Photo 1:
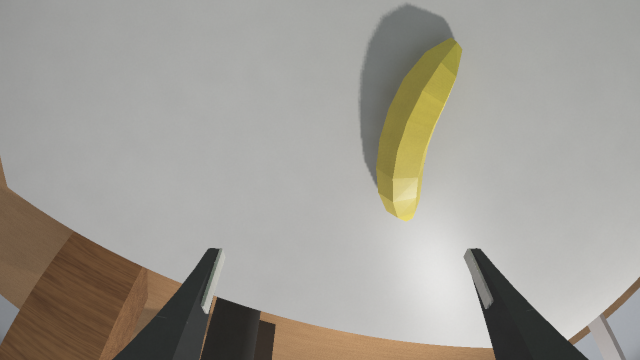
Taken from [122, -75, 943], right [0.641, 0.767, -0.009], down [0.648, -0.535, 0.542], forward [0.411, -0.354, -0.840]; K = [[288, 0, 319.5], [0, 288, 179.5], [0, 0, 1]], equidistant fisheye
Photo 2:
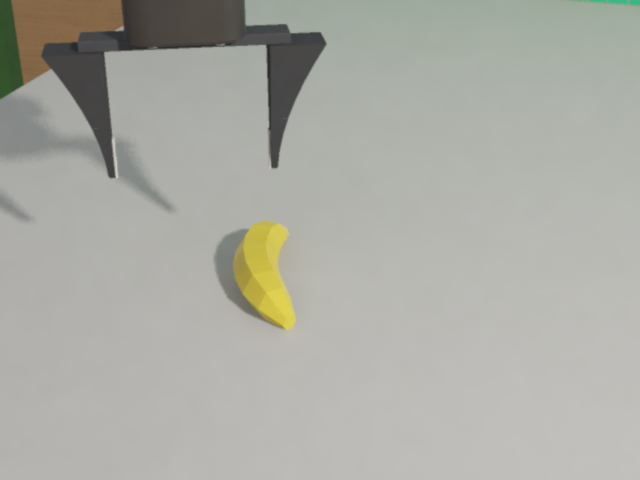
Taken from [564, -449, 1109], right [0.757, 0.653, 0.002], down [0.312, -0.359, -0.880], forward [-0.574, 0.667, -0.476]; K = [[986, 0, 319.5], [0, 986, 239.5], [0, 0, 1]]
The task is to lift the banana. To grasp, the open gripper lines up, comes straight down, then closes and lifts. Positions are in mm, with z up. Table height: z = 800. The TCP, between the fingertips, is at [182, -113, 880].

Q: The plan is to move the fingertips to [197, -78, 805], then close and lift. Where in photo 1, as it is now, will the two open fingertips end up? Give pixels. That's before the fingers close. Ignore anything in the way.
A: [329, 130] and [474, 137]

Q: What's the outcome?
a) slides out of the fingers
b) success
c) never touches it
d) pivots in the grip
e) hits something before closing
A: b

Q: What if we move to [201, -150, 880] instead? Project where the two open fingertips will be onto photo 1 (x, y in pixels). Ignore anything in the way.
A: [211, 308] and [403, 313]

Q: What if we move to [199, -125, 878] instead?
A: [241, 286] and [450, 284]

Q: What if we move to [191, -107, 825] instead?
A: [277, 174] and [443, 177]

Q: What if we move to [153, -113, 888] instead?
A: [145, 215] and [442, 223]
